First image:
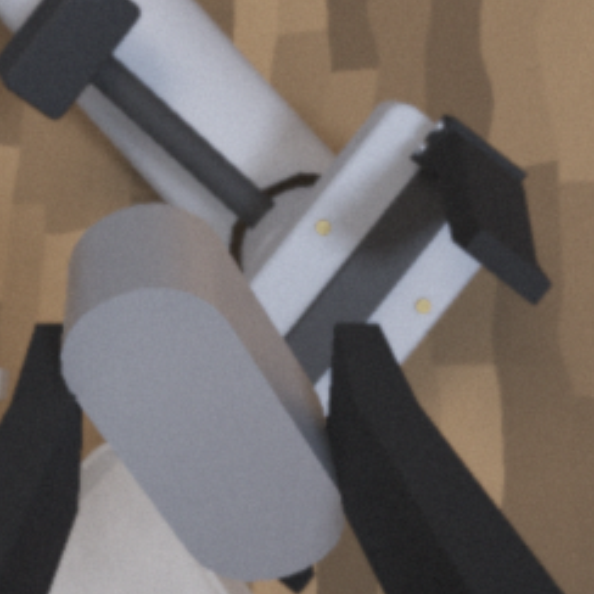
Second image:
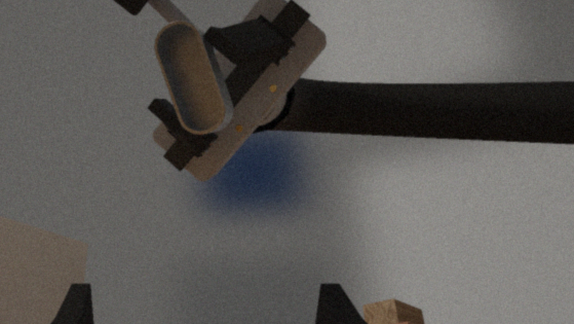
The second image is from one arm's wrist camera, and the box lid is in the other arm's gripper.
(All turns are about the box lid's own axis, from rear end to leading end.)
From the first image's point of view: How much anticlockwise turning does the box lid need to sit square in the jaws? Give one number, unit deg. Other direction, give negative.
-29
